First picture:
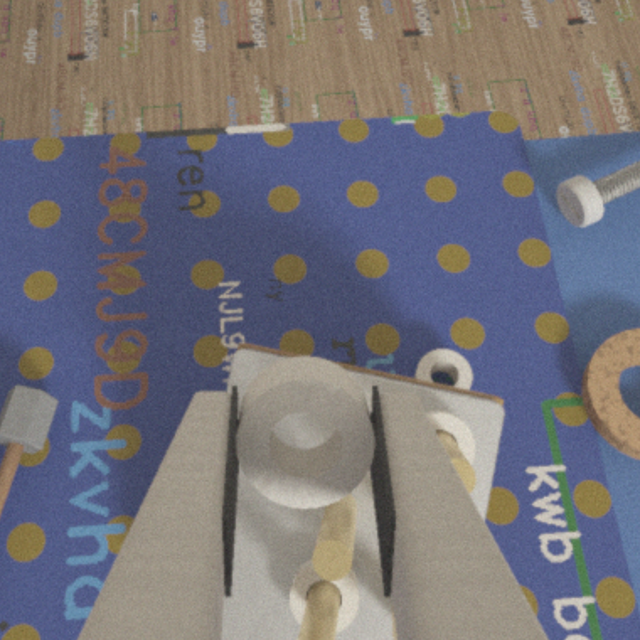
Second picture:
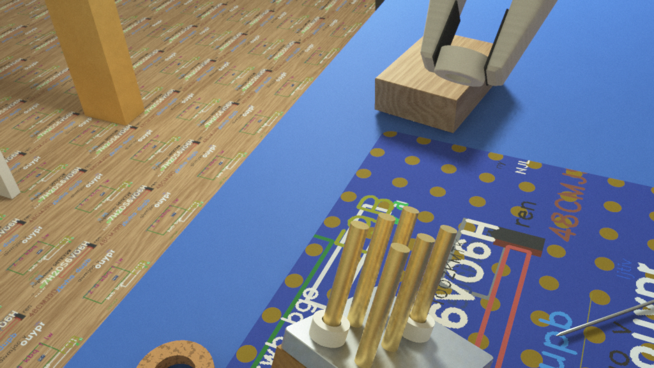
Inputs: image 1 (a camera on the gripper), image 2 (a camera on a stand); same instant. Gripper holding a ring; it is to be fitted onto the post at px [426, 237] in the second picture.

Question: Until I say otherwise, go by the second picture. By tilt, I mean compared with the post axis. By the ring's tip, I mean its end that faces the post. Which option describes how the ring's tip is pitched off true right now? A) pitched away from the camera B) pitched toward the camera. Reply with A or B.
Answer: B
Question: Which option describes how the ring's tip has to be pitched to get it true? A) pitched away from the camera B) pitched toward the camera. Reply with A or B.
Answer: A
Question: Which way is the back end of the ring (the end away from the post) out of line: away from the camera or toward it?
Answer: Away from the camera
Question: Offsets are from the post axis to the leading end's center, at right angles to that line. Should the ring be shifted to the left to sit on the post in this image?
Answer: No
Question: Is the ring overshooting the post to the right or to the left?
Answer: left
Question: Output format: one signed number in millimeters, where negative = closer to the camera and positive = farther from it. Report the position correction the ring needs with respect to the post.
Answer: 39
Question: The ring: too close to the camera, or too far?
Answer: Too close
